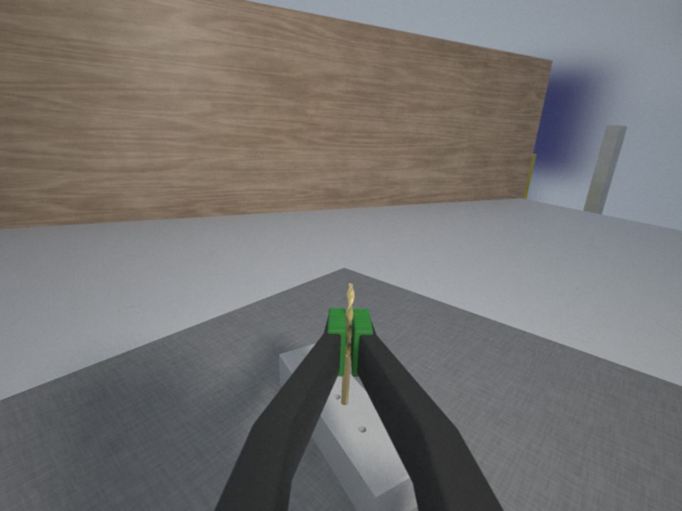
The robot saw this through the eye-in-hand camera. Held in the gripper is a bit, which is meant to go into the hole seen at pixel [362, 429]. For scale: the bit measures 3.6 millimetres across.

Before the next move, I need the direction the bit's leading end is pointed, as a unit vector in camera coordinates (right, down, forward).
[-0.04, 0.95, 0.32]
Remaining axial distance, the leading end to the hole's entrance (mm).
21.0 mm
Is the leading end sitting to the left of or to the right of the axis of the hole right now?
Left
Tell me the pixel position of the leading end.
(344, 403)
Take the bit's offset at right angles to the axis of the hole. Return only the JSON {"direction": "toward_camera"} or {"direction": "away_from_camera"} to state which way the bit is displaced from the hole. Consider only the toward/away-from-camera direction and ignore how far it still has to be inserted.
{"direction": "toward_camera"}
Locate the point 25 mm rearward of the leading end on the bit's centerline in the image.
(346, 359)
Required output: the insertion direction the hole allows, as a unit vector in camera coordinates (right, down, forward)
[-0.04, 0.94, 0.33]
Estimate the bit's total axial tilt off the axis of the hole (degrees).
0
